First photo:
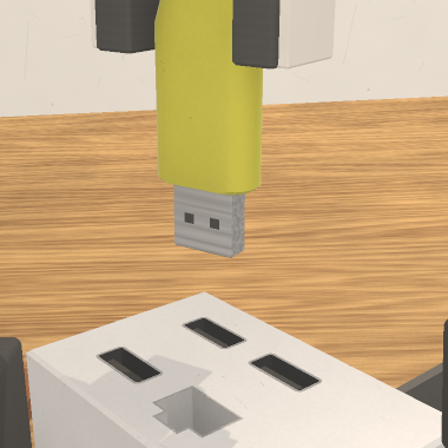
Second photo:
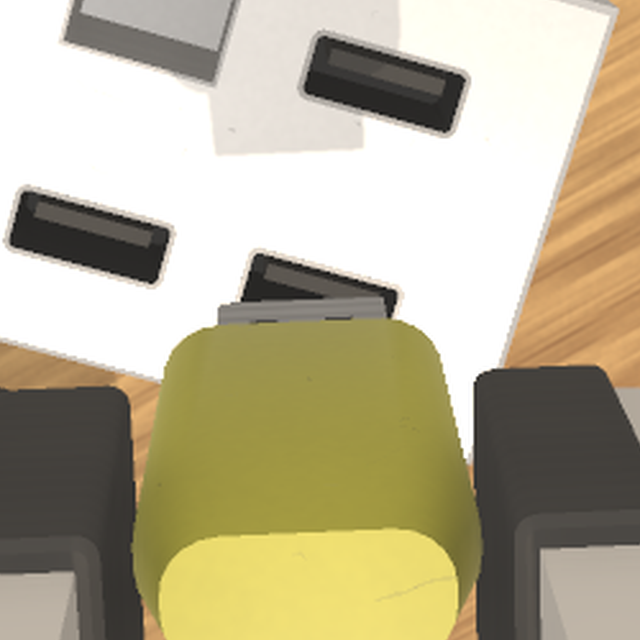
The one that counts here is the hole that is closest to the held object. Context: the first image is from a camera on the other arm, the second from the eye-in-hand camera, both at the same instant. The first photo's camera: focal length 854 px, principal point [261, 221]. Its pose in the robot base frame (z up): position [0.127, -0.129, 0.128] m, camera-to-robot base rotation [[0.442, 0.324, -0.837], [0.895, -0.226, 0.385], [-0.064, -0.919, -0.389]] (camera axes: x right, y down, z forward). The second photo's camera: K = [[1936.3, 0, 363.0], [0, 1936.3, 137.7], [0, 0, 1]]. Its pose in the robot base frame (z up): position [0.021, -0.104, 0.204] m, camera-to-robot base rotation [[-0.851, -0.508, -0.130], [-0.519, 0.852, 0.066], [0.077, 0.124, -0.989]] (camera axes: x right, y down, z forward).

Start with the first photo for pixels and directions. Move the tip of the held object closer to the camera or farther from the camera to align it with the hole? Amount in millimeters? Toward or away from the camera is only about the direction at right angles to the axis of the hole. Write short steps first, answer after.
The first photo: tip at [209, 247], hole at [213, 332]
The second photo: tip at [302, 328], hole at [319, 299]
Let g be the gap along the axis, d the offset away from the first photo's camera, and s the offset to the right in the first photo
s ≈ -0.6 mm
In the first photo it looks 14.8 mm out along the axis: 0.89 g + 0.45 d = 14.8
In the second photo it looks 2.0 mm out along the axis: 0.3 g + 0.82 d + 0.49 s = 2.0
Solving: g = 18.7 mm, d = -4.0 mm
So: 4.0 mm farther

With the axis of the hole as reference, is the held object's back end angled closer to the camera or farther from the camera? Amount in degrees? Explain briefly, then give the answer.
If it were straight, the held object would be seen about 69° from end-on
It's seen about 68° from end-on
Its back end leans 69 - 68 = 1° closer to the camera, so its tip points farther from the camera
So: 1° closer

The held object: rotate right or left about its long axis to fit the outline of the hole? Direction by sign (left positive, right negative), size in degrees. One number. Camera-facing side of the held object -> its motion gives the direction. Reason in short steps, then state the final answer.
Across its tip, its midline runs from [181, 241] to [238, 254]
Matched to the hole, that would run from [188, 238] to [230, 257]
So it's rolled about 18° right
So: 18

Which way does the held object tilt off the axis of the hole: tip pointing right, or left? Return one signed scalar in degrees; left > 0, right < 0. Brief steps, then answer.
Tip at [209, 247]
30 mm back along its center line: [208, 77]
If it were straight, that would be at [206, 77]
The difference has a component of 1.8 px right
At about 6.11 px/mm, that's 1.8 / 6.11 = 0.3 mm
Its back end leans asin(0.3 / 30) = 1° that way, so its tip points left
So: 1

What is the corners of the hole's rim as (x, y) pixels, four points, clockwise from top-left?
[183, 325], [203, 317], [245, 340], [224, 348]

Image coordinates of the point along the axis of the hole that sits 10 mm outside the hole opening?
[213, 283]

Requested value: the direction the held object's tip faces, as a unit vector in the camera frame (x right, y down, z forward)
[-0.02, 0.94, 0.34]

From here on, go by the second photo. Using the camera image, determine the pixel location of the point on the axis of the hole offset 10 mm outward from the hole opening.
[323, 337]

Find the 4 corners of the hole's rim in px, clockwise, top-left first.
[254, 251], [400, 290], [383, 346], [238, 307]

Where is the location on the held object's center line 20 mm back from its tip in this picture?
[304, 427]

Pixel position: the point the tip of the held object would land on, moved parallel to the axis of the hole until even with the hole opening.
[297, 258]

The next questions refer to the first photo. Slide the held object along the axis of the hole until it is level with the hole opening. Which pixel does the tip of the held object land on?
[210, 342]

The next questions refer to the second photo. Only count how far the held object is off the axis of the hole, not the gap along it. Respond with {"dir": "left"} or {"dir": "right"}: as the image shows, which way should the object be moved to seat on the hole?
{"dir": "right"}

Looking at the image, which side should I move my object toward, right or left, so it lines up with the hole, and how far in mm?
Right, 1.5 mm
